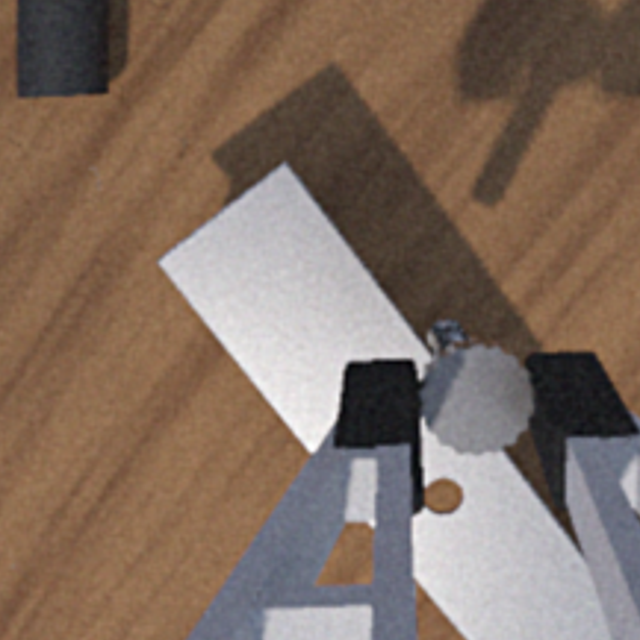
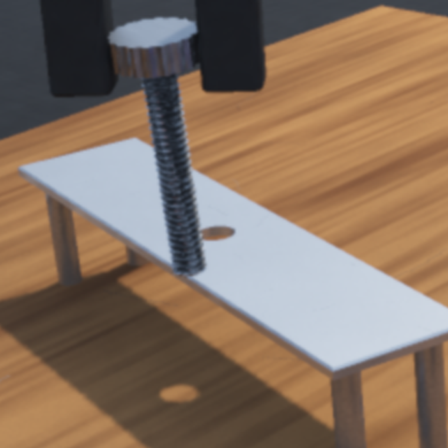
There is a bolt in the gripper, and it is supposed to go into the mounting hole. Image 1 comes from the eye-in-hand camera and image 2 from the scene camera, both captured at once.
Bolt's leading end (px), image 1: [446, 336]
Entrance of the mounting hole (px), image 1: [443, 496]
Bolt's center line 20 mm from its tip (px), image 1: [459, 363]
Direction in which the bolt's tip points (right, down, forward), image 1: [-0.10, -0.28, 0.95]
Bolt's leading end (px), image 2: [189, 269]
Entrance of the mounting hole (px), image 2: [215, 233]
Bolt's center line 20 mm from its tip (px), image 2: [172, 159]
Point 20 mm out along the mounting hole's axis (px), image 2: [204, 129]
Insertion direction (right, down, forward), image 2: [0.05, 0.89, 0.45]
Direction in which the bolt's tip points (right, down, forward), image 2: [0.07, 0.87, 0.49]
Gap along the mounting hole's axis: 6 mm
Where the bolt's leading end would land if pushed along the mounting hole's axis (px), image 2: [193, 300]
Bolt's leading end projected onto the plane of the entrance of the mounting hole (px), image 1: [443, 328]
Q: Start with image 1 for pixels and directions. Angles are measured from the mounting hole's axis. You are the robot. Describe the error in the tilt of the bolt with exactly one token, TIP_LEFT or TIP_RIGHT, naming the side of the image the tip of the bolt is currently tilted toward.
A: TIP_LEFT
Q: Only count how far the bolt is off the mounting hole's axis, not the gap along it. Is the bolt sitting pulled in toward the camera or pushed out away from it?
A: Pulled in toward the camera, 30 mm.
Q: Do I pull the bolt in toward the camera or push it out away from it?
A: Push it out away from the camera, 30 mm.
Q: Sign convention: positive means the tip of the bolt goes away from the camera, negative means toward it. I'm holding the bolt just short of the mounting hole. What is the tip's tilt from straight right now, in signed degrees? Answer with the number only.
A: 3
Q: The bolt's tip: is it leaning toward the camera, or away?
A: away
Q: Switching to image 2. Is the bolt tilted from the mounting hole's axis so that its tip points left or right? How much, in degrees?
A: 2° right
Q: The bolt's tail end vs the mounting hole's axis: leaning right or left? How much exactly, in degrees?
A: 2° left
